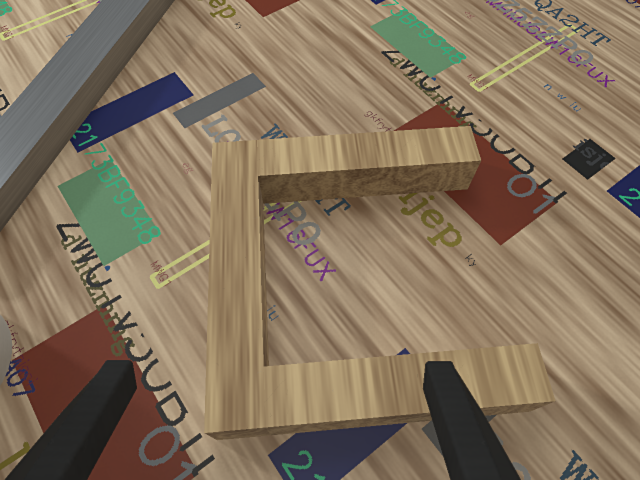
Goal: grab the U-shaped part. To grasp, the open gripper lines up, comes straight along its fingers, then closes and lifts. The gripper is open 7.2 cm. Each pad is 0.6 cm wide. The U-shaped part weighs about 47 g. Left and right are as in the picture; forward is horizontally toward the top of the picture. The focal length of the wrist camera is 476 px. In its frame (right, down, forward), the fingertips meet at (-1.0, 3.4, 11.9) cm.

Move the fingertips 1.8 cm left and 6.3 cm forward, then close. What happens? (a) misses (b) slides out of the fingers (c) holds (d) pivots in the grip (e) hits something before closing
a

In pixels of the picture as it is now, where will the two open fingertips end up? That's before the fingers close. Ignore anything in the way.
(116, 171) and (346, 171)

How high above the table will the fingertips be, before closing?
3.5 cm

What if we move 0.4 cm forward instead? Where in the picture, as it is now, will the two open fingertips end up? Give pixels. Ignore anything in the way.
(138, 358) and (421, 359)
